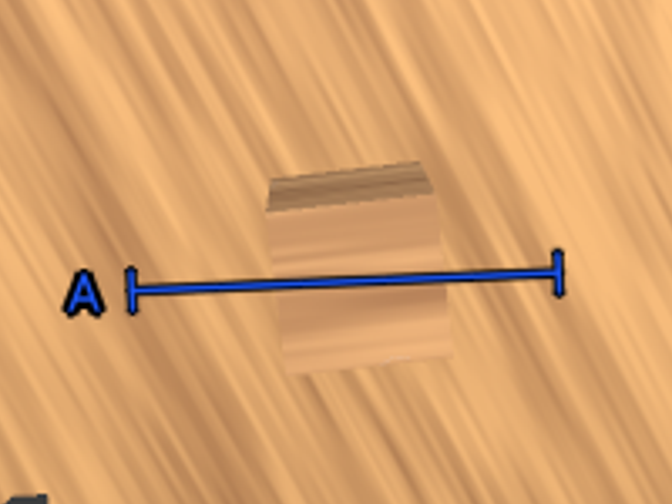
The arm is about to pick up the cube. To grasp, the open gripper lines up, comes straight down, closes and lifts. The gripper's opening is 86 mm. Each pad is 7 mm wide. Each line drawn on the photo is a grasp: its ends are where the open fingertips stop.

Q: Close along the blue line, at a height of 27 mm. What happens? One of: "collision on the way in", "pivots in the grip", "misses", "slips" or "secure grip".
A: secure grip
